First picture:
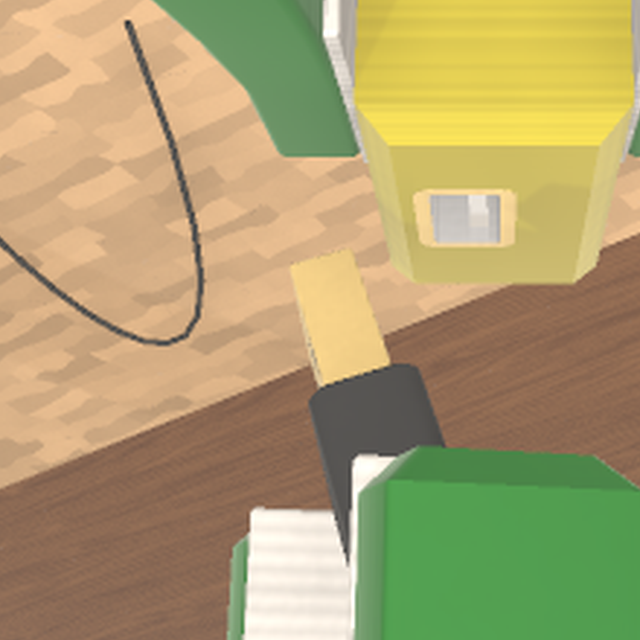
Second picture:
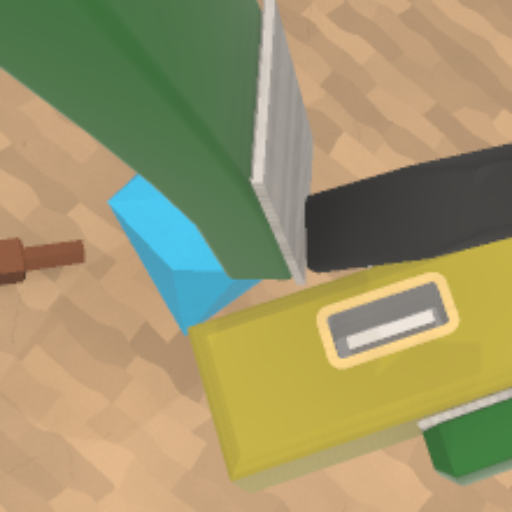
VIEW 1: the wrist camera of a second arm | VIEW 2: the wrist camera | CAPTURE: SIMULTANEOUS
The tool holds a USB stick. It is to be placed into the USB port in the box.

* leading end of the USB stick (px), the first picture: [329, 303]
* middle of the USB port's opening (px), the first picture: [466, 219]
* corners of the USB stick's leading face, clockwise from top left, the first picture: [288, 262], [351, 244], [368, 340], [309, 358]
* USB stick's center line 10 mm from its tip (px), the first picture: [366, 420]
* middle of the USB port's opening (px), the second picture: [387, 319]
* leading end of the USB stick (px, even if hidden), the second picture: [341, 226]
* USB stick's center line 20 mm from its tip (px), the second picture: [422, 209]
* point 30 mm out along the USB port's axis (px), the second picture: [373, 242]
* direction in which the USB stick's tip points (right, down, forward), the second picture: [-0.44, 0.09, 0.90]
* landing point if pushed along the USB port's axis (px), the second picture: [345, 241]
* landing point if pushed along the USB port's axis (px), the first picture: [332, 226]

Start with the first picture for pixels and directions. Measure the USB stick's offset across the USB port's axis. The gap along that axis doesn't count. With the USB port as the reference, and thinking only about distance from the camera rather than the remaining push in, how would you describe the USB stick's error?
Further from the camera than the target

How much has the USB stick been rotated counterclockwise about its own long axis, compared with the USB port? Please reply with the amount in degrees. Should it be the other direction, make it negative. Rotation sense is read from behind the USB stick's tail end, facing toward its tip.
-1

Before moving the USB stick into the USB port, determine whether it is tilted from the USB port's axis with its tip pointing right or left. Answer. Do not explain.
left

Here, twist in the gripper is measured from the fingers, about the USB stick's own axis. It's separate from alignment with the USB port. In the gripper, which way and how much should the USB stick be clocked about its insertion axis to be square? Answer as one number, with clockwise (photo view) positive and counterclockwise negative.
16°

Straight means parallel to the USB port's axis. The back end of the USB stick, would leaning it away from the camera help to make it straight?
Yes

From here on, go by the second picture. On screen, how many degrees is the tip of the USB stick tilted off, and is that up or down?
11°, up
